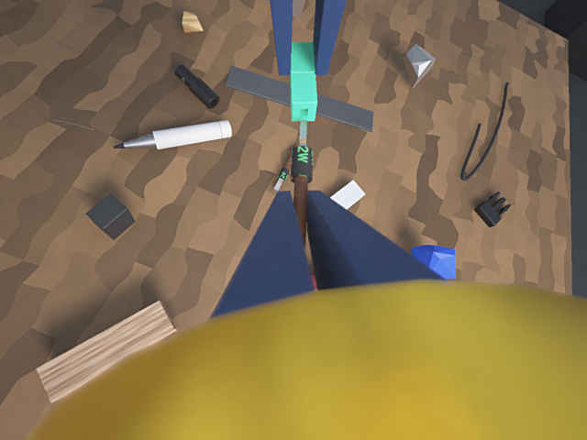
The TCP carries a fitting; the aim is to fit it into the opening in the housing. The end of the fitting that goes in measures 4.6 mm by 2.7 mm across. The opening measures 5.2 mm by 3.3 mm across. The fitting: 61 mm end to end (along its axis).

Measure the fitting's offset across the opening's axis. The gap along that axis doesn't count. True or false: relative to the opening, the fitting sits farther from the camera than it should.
True
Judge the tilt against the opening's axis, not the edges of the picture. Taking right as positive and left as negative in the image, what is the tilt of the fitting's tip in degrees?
5°
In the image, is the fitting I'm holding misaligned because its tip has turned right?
Yes
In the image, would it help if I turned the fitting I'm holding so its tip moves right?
No
